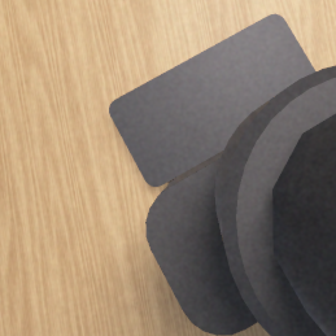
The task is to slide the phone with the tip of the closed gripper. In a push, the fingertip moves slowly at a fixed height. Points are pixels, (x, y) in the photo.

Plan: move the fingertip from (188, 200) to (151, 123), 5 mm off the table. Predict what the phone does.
It slides, and turns clockwise by about 25° (seen from above).
